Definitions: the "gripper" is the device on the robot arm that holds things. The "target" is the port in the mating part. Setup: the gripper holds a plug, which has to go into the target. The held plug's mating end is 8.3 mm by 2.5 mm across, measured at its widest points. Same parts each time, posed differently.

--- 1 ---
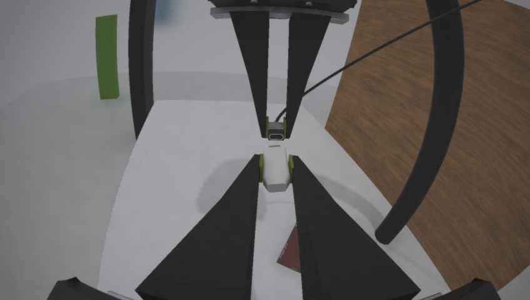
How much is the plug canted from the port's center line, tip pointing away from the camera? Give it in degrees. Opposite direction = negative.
-1.8
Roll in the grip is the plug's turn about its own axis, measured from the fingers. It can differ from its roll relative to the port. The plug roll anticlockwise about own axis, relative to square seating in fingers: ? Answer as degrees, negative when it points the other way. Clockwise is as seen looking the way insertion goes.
+6.9
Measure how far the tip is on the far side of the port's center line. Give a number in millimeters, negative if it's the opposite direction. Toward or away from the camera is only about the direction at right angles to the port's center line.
+3
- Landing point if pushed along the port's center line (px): (274, 141)

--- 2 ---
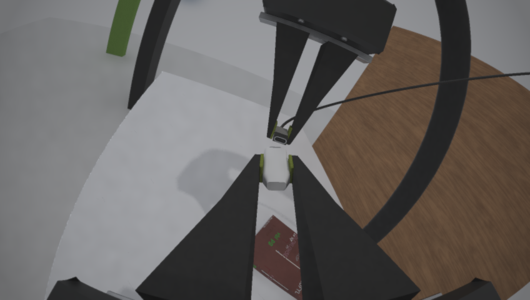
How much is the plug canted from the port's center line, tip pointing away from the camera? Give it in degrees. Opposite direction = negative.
-0.8
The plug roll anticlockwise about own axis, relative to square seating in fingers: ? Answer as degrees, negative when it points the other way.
0.0
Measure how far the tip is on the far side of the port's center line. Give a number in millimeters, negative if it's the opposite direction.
-5
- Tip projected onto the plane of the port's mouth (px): (276, 134)

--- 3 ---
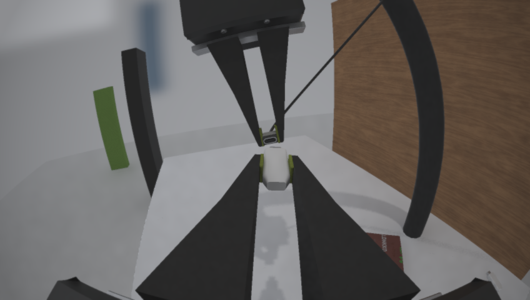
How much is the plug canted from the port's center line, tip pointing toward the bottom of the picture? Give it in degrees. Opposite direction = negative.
-11.0
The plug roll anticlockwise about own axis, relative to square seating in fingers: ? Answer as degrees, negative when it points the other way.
0.0
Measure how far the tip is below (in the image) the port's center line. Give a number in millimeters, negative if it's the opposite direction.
+1
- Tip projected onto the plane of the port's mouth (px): (274, 141)

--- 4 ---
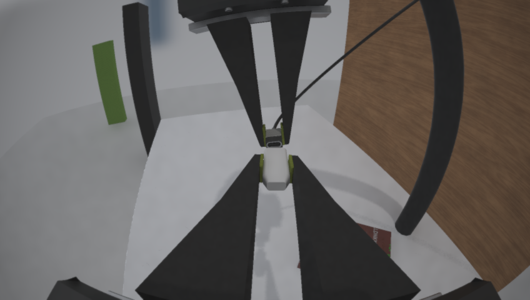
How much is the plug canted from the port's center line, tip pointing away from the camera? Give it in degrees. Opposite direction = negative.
0.0
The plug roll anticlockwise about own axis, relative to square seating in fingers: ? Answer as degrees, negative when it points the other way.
+1.9
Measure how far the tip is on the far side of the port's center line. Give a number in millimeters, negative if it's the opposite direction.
+1
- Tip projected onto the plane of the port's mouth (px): (275, 146)

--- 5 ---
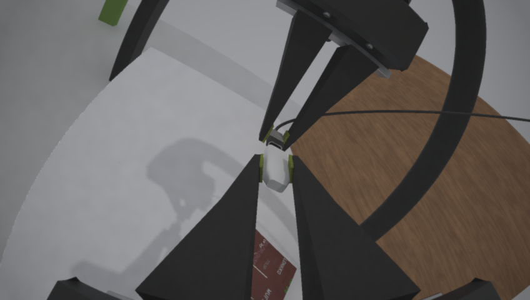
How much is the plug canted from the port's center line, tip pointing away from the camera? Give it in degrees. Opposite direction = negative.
0.0
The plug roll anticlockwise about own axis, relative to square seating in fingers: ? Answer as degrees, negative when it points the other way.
-28.2
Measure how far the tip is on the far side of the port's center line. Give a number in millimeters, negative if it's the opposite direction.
0
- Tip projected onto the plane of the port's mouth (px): (275, 146)

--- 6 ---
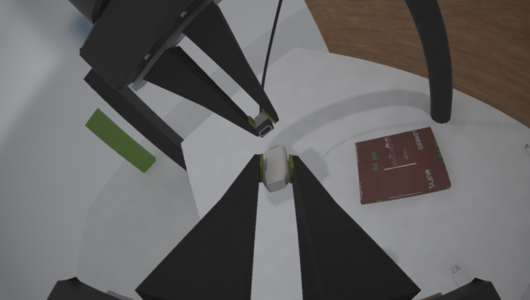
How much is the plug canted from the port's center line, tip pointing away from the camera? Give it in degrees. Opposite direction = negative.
+11.3
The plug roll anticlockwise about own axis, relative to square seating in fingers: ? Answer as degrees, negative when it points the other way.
+25.9
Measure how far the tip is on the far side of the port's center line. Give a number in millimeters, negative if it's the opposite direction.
+8
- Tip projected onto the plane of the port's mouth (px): (272, 139)

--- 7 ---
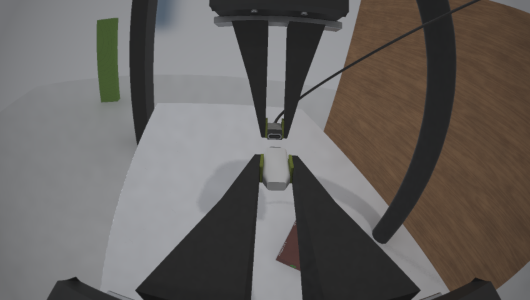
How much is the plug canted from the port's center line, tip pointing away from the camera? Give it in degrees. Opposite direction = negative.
0.0
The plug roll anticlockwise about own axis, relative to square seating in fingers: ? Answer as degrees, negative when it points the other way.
0.0
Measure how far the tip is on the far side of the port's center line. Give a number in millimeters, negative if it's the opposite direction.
0
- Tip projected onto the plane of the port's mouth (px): (274, 136)

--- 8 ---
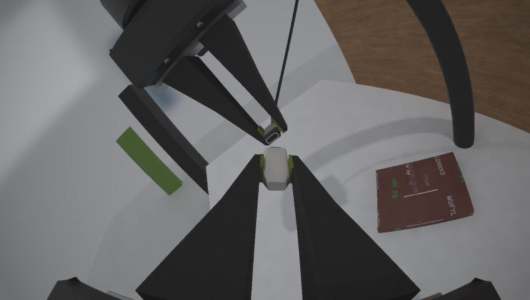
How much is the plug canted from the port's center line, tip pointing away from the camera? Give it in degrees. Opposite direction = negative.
0.0
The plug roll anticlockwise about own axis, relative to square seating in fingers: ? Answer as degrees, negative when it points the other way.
0.0
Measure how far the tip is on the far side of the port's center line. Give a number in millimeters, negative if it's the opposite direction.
+4
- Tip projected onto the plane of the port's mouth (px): (274, 142)
